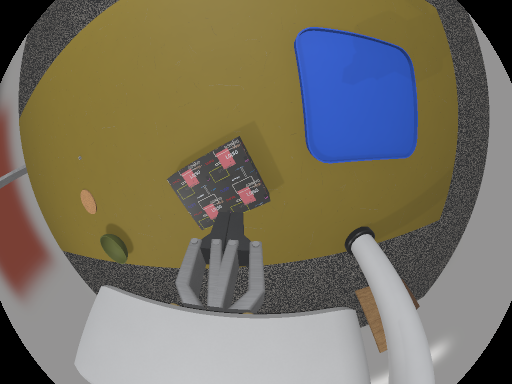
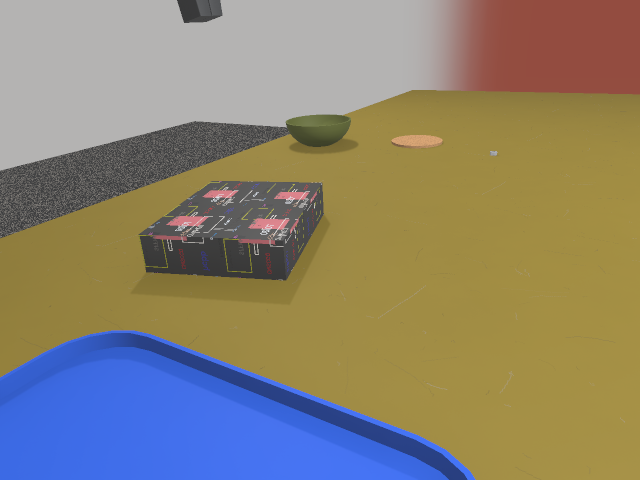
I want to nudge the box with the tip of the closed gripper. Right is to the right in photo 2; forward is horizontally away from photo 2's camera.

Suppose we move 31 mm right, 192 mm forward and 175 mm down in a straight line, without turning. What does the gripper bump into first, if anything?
Nothing
